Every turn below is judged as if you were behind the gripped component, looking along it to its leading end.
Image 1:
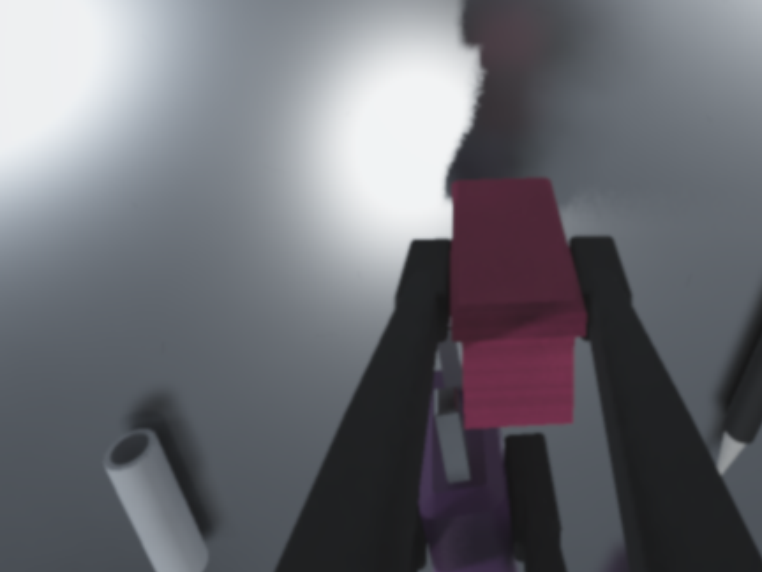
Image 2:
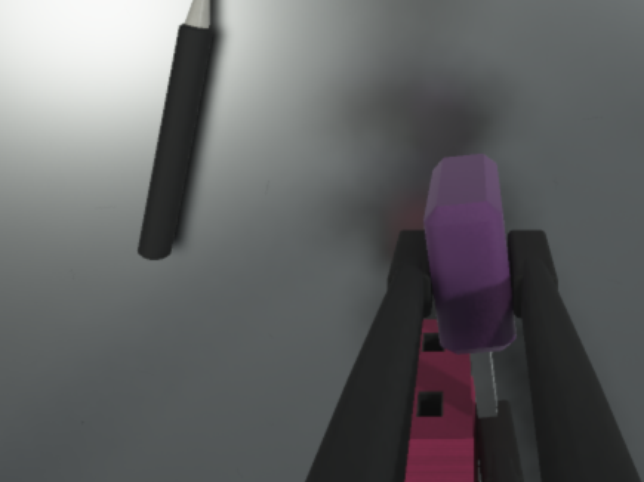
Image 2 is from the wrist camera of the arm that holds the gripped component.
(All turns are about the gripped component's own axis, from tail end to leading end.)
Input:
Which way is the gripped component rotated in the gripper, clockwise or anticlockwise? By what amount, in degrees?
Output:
0°
